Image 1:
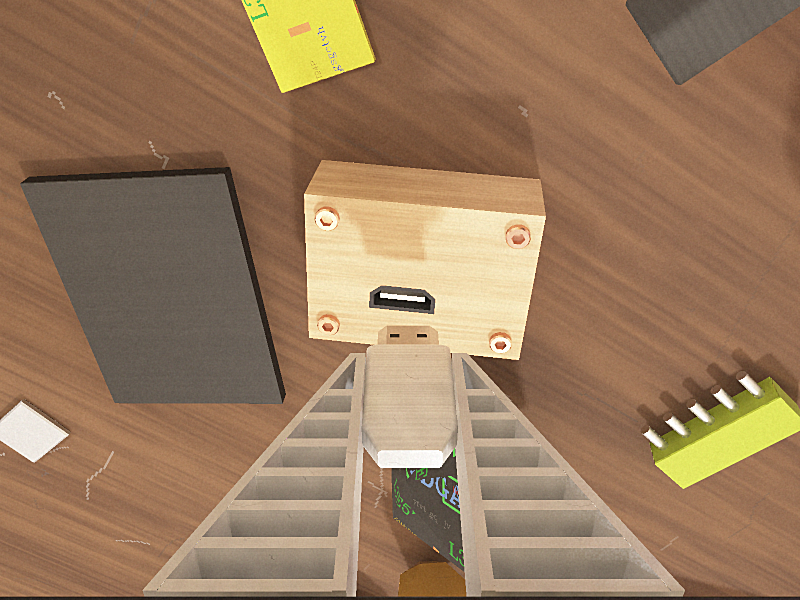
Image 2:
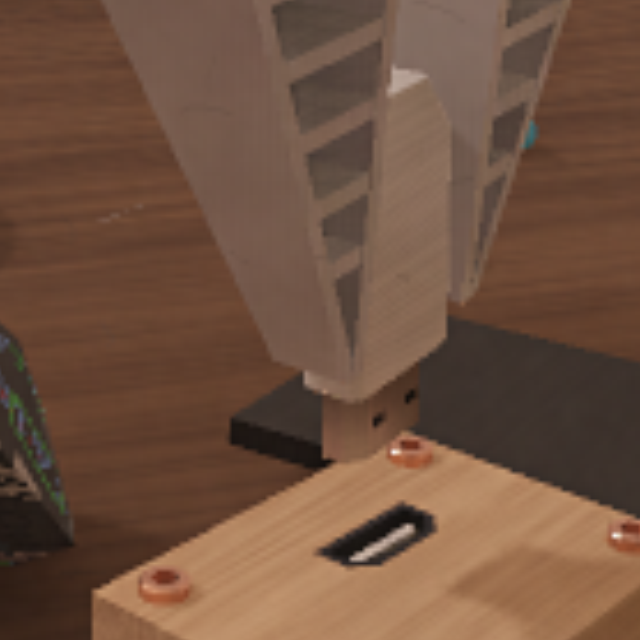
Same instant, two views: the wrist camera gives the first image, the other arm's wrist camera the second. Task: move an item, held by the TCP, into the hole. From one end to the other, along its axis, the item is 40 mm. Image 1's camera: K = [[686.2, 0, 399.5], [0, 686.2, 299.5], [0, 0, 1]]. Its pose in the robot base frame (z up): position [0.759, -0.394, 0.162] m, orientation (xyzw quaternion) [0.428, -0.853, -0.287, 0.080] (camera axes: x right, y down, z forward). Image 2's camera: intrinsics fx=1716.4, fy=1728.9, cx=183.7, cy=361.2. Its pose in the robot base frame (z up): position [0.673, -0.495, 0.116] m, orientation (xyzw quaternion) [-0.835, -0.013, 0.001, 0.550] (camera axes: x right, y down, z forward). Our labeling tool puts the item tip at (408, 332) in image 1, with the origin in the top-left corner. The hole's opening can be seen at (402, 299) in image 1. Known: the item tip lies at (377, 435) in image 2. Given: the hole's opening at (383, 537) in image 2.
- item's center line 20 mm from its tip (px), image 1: (408, 389)
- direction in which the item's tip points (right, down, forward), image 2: [0.05, 0.88, 0.47]
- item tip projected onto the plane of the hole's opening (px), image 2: (370, 546)
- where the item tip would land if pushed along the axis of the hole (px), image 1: (413, 299)

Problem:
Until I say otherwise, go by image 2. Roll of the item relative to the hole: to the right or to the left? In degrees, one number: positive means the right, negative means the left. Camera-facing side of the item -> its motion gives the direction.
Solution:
+3

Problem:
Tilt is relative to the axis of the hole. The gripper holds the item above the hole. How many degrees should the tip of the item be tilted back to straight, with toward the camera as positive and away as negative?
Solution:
+5°

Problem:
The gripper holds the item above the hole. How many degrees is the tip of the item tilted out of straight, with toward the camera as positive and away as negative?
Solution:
-5°

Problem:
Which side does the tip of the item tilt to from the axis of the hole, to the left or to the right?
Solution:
right

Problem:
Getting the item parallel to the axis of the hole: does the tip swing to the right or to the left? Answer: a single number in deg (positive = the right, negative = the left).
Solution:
-3

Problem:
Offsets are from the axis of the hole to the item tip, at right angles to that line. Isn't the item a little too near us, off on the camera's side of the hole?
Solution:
Yes

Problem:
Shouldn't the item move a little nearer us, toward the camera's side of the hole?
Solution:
No

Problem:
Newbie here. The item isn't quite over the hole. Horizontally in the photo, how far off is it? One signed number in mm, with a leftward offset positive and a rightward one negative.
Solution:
+1.4 mm

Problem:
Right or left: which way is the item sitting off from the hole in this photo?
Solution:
left
